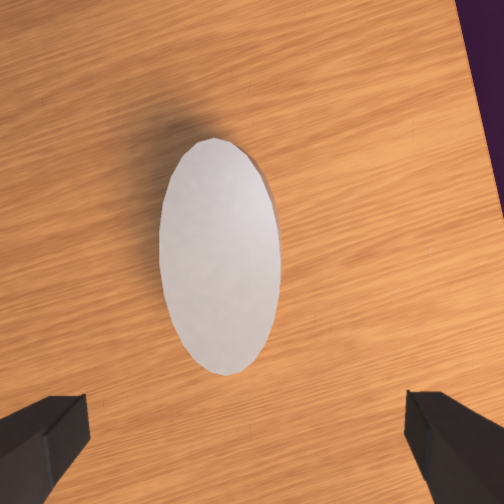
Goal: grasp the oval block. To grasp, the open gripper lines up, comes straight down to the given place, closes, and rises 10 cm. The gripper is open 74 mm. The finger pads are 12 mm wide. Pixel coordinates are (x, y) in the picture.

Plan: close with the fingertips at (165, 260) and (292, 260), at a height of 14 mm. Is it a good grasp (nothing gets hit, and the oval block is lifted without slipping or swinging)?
Yes
